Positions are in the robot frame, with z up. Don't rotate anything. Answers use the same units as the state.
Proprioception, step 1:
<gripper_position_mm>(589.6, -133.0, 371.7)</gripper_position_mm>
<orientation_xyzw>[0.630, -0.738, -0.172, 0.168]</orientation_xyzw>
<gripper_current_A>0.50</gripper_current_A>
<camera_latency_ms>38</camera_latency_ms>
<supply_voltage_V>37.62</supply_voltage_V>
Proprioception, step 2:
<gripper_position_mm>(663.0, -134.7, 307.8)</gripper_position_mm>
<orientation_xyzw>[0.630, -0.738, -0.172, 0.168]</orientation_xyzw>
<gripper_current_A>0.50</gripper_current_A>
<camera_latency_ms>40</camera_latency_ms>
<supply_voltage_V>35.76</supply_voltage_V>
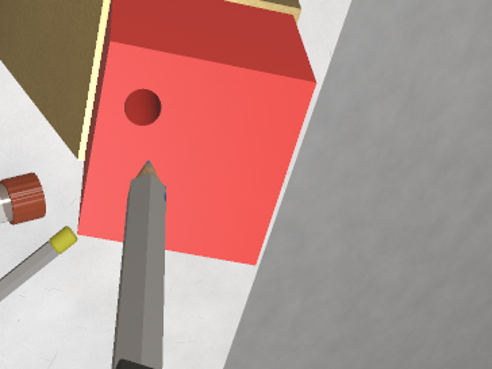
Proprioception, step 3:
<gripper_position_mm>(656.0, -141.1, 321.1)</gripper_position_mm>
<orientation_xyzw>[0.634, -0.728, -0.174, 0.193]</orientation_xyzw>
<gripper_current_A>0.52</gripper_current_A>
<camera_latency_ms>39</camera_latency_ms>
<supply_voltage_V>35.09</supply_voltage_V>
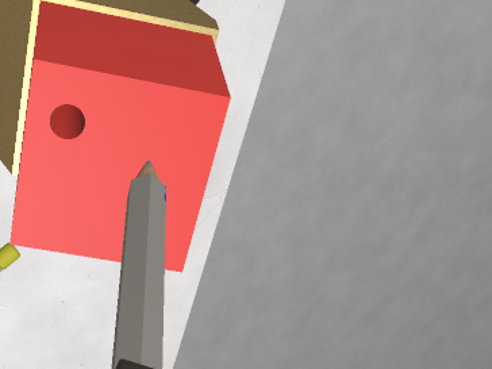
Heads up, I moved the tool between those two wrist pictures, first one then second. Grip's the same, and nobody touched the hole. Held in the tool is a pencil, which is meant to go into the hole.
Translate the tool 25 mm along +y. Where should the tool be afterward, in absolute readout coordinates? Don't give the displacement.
(656.0, -116.1, 321.1)
